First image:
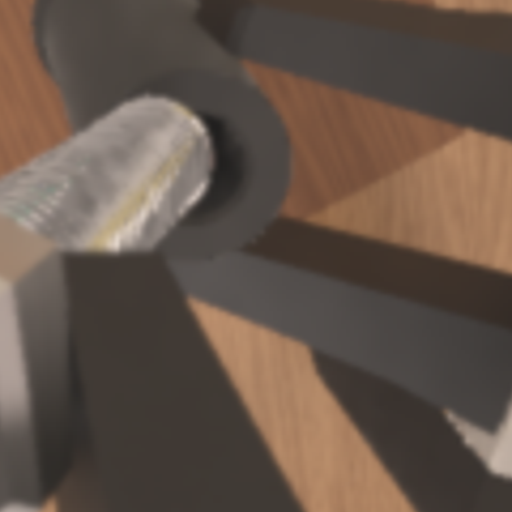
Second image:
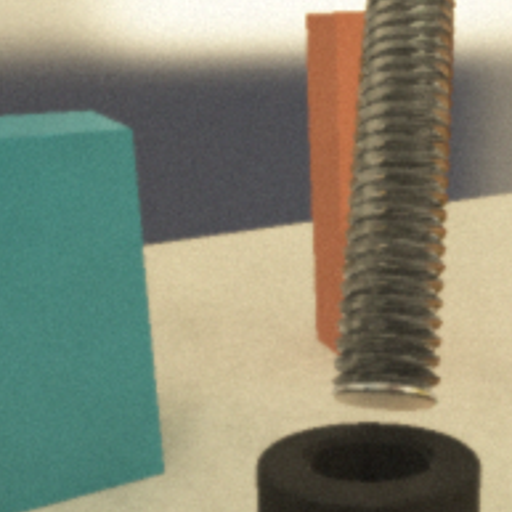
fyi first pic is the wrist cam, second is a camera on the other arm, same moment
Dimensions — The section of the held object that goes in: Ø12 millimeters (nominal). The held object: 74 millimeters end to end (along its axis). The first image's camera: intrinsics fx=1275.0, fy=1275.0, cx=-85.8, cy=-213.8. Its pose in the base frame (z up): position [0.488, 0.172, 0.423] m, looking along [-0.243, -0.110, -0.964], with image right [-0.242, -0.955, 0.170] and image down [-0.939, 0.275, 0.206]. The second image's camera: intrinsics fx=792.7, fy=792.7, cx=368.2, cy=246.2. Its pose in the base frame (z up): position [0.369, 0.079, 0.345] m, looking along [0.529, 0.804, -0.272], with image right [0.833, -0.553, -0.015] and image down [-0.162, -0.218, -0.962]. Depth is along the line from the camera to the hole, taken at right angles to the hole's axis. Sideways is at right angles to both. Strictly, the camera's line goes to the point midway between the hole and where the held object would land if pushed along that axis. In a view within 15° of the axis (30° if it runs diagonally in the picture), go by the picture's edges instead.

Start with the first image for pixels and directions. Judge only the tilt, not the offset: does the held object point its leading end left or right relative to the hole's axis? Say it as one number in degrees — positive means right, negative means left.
15

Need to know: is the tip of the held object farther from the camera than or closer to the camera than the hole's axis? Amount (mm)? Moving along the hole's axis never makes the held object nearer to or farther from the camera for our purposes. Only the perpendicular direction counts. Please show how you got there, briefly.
The first image: leading end at (156, 153), hole at (191, 167)
The second image: leading end at (384, 402), hole at (368, 455)
Let g be the gap along the axis, d the offset away from the first image's camera, and s the offset to the right in the first image
s ≈ -2.6 mm
In the first image it looks -2.7 mm out along the axis: 0.46 g + 0.89 d + 0.02 s = -2.7
In the second image it looks 5.6 mm out along the axis: 0.94 g - 0.24 d - 0.24 s = 5.6
Solving: g = 4.0 mm, d = -5.0 mm
Answer: 5.0 mm closer

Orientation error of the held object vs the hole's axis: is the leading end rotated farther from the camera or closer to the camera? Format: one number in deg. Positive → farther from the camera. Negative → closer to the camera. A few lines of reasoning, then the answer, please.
Leading end at (156, 153)
30 mm back along its center line: (79, 217)
If it were straight, that would be at (227, 307)
The difference has a component of 122.7 px closer to the camera
At about 11.33 px/mm, that's 122.7 / 11.33 = 10.8 mm
Its back end leans asin(10.8 / 30) = 21° that way, so its leading end points farther from the camera
Answer: 21
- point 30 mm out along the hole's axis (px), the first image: (267, 319)
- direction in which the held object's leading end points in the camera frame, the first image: [0.39, 0.09, 0.92]
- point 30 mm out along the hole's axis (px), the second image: (368, 156)
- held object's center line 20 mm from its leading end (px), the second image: (395, 229)
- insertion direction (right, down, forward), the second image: [0.00, 1.00, 0.09]
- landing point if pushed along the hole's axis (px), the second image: (384, 437)
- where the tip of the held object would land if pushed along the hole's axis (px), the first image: (149, 138)

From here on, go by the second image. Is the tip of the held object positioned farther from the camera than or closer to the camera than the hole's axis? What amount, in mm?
5.4 mm farther

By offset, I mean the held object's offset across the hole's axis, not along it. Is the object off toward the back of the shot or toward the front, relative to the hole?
Toward the back

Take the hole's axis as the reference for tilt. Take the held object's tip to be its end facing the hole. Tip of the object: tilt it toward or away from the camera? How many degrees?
Away, 26°

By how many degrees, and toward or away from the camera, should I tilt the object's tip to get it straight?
26 degrees, away from the camera.
